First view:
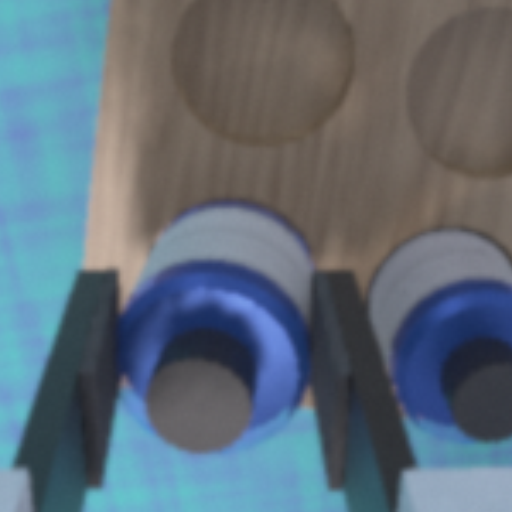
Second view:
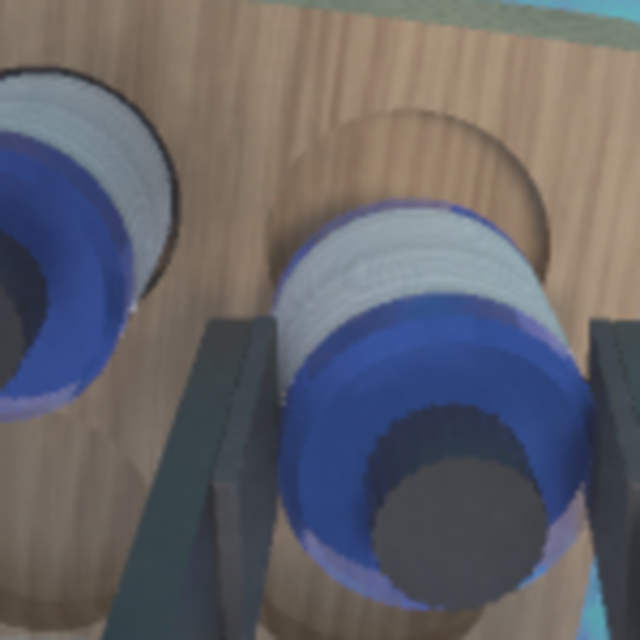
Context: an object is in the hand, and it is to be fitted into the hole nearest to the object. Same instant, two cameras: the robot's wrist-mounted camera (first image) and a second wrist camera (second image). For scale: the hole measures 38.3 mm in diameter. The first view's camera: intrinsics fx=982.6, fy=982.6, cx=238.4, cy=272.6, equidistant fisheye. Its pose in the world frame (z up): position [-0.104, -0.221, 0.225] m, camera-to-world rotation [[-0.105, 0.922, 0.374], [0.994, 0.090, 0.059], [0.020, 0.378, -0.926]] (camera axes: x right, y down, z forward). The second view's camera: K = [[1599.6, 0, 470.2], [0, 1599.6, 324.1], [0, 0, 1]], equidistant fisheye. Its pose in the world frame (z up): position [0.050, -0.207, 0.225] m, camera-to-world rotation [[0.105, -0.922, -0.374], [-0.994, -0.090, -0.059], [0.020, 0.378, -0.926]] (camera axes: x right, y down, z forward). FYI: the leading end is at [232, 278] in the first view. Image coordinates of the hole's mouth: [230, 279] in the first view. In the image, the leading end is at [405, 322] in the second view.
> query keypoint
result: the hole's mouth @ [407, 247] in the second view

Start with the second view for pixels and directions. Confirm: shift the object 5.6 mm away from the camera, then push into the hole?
No. That move goes the wrong way. Tilt the object's rear end 7° left, pivoting on its leading end. Shift the object 5.6 mm towards the camera. Then guide it straight in.
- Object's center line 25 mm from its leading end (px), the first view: [218, 329]
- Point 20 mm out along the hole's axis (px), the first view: [232, 316]
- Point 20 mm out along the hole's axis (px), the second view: [405, 302]
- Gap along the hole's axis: 12.9 mm
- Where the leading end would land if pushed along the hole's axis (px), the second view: [407, 286]
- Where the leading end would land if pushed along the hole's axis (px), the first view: [231, 255]

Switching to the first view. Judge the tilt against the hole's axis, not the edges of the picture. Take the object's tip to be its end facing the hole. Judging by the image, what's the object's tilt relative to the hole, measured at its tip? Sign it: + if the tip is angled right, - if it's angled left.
7°

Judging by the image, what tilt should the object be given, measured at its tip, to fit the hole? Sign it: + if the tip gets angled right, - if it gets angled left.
-7°
